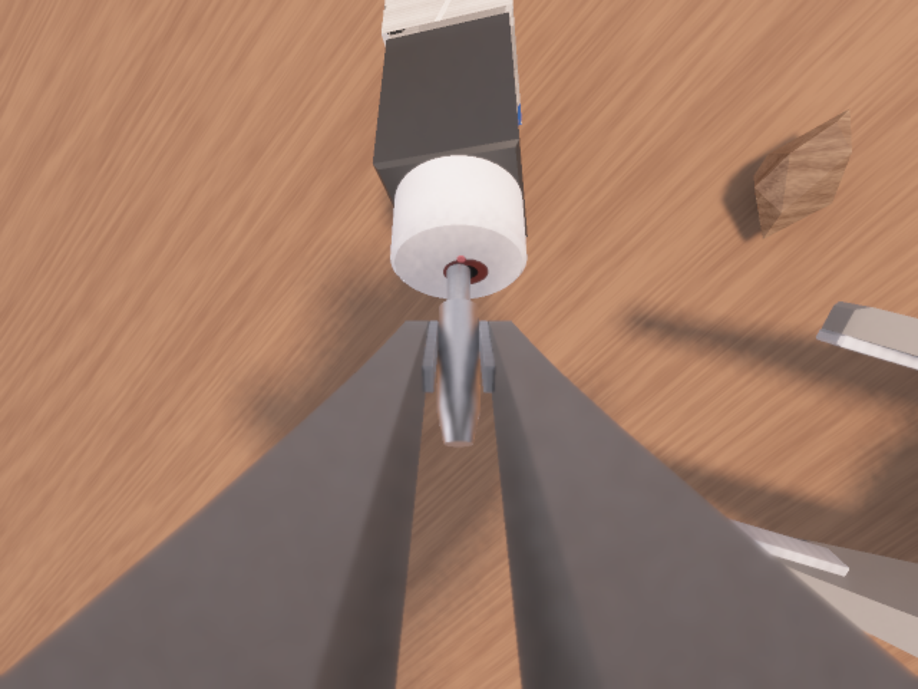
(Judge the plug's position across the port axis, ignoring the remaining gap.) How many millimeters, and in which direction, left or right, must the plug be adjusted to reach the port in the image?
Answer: 1.7 mm, right
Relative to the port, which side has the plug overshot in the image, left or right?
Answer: Left
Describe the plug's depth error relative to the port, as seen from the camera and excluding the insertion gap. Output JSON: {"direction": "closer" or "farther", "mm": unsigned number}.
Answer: {"direction": "closer", "mm": 1.9}
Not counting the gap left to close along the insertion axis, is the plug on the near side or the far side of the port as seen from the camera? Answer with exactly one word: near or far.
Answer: near
